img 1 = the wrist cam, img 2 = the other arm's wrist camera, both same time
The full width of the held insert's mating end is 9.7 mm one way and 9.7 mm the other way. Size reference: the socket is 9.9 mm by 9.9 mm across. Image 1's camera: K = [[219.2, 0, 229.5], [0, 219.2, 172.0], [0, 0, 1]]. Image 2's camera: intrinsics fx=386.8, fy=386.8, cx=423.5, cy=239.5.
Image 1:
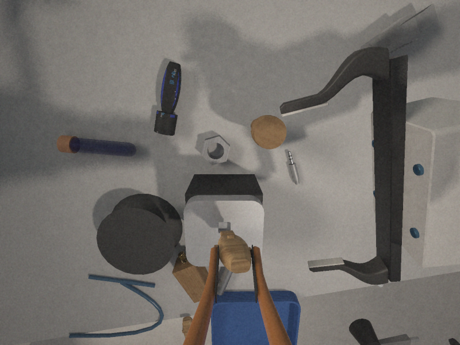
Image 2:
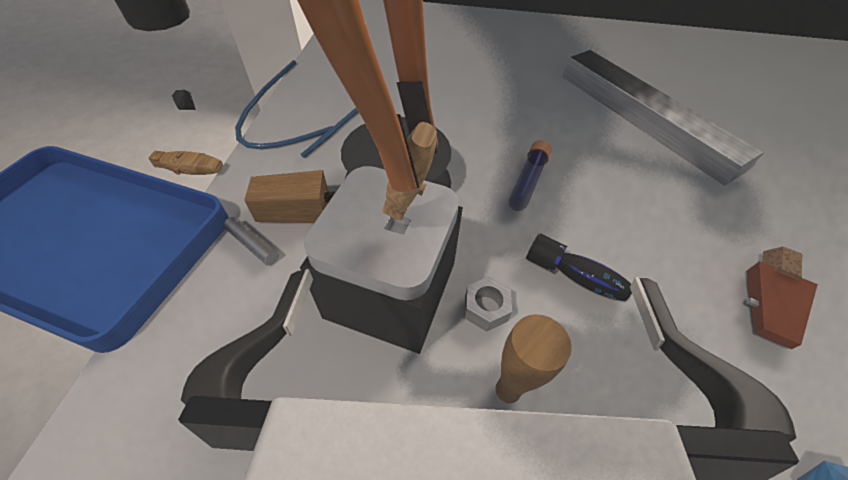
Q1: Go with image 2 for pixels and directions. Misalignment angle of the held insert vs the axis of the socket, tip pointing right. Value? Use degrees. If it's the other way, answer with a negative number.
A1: -12
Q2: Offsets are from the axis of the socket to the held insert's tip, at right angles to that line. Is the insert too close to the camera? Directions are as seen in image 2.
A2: Yes.
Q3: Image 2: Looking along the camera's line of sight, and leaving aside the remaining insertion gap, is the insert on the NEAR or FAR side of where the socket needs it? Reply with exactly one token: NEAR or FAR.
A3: NEAR
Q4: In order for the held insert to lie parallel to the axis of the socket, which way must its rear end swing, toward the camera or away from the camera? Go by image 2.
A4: away
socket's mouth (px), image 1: x=224, y=227
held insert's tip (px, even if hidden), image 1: x=226, y=236
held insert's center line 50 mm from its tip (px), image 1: x=239, y=264
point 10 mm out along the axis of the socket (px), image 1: x=224, y=234
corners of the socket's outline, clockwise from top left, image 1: x=218, y=222, x=230, y=222, x=230, y=233, x=218, y=233
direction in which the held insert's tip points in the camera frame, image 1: [-0.15, 0.01, 0.99]
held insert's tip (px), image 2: x=395, y=208
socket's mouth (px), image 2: x=397, y=224
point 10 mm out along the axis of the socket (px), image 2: x=396, y=210
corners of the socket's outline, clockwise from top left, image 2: x=392, y=213, x=411, y=219, x=403, y=234, x=383, y=228
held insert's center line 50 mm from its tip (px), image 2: x=422, y=139
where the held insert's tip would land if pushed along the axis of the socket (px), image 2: x=396, y=227
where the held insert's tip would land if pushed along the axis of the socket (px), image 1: x=226, y=227
